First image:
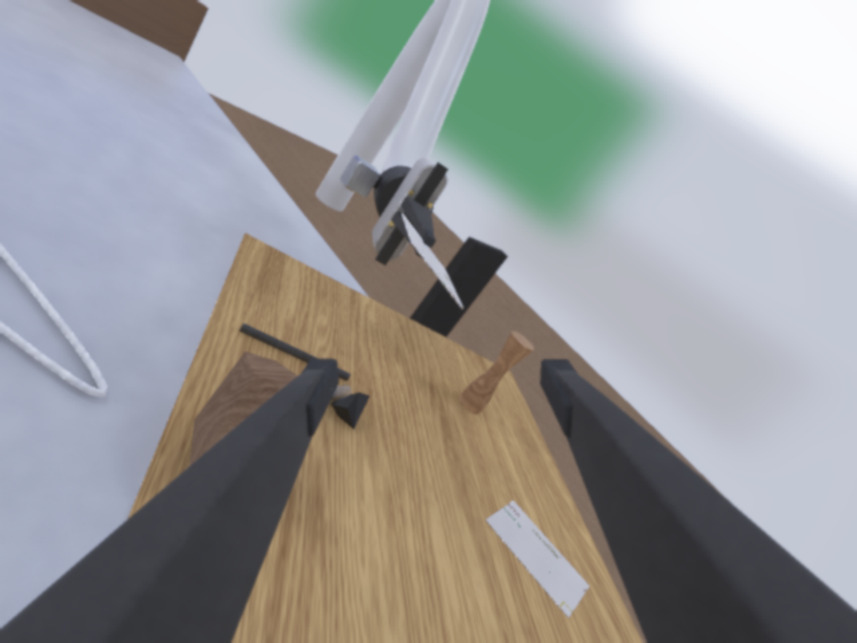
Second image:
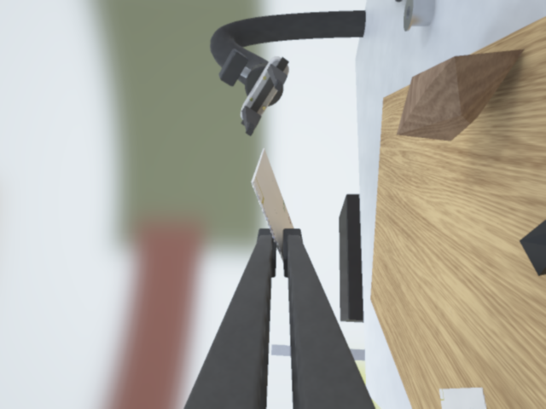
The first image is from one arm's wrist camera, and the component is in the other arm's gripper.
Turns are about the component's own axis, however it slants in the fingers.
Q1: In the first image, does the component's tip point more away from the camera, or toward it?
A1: Toward

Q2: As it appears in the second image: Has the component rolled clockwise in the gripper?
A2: No
